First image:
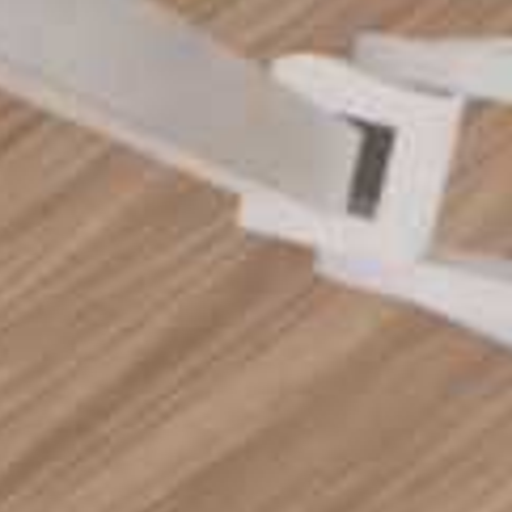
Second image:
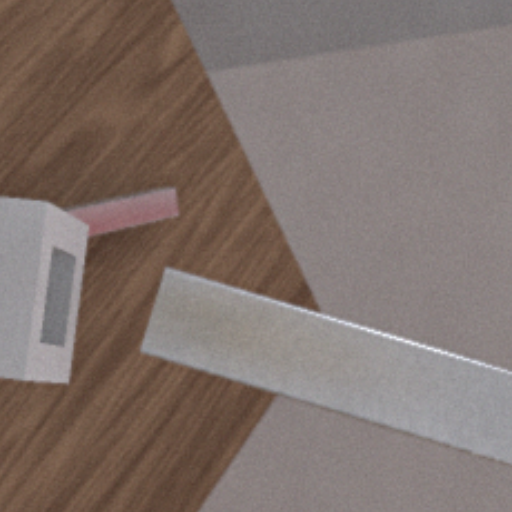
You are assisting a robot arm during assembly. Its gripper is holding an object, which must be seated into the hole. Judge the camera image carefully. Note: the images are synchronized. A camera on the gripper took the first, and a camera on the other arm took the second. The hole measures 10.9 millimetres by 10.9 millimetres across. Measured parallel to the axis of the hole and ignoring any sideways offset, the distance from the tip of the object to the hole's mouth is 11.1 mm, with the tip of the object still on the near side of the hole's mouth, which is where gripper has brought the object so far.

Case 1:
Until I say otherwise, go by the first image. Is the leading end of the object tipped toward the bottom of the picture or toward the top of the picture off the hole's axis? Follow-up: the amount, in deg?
Down, 11°
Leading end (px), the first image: [308, 165]
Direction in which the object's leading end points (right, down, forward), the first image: [0.30, 0.20, 0.93]
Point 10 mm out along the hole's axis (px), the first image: [324, 168]
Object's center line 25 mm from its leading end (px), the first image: [243, 131]
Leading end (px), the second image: [155, 309]
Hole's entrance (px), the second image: [58, 298]
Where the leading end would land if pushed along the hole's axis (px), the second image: [62, 299]

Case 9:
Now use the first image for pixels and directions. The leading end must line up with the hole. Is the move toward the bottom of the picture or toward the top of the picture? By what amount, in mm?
0 mm
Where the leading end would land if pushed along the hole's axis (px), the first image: [324, 159]

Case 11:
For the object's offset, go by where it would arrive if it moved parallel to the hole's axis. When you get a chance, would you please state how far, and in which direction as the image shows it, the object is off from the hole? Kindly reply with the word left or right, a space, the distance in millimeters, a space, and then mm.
left 2 mm

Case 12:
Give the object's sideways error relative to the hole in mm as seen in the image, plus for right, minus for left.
-2 mm
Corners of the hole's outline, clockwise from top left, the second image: [52, 245], [76, 256], [64, 347], [40, 342]
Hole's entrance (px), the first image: [339, 162]
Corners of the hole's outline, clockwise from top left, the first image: [303, 103], [398, 127], [375, 222], [281, 197]

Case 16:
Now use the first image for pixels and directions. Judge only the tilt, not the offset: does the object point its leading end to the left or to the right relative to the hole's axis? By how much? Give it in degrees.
Right, 5°
